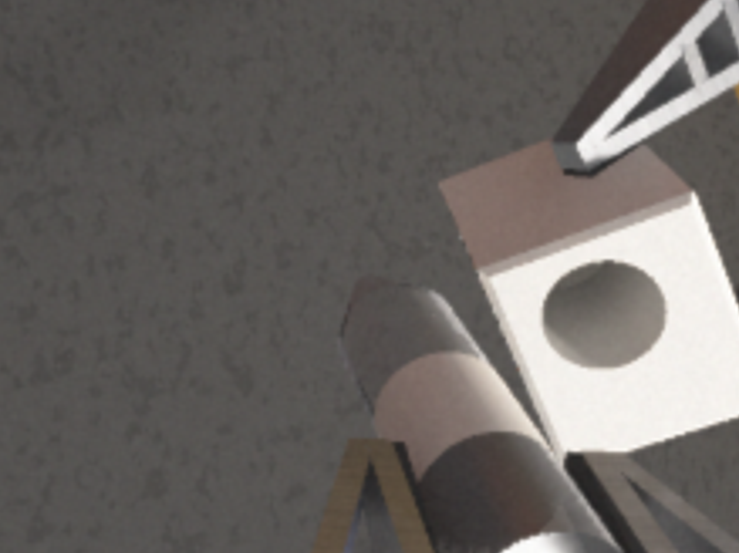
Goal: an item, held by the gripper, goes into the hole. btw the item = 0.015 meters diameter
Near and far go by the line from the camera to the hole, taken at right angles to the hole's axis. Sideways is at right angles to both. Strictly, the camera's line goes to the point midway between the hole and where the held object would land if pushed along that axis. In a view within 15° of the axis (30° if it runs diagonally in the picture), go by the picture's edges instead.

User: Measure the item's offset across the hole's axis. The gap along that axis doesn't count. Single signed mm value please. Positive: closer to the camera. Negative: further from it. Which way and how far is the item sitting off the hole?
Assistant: 16
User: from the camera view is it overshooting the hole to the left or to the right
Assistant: to the left
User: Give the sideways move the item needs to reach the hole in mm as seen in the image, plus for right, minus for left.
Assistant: +27 mm
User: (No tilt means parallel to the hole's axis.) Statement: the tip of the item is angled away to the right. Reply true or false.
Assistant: false
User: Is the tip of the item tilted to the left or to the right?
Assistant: The tip is tilted to the left.
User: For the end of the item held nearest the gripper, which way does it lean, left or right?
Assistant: right
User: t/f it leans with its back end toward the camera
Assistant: false
